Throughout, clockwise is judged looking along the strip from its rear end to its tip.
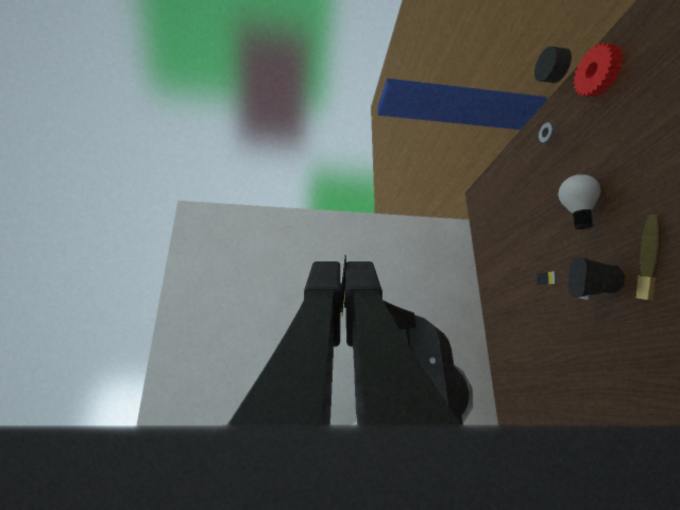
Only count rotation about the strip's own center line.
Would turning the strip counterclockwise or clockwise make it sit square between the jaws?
Counterclockwise
